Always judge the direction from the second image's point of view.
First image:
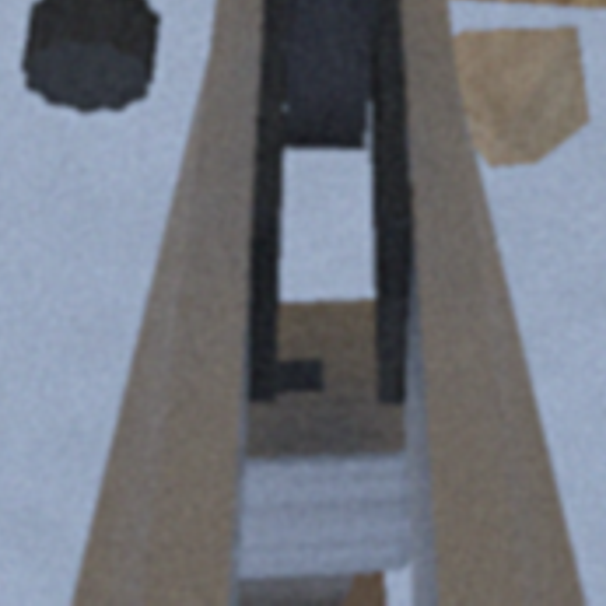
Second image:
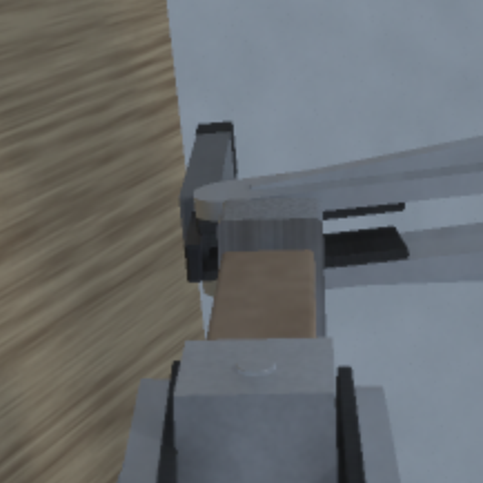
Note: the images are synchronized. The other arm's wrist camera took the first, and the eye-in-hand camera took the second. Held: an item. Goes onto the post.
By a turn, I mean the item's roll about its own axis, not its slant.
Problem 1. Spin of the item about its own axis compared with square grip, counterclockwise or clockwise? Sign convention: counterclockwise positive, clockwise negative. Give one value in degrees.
+4
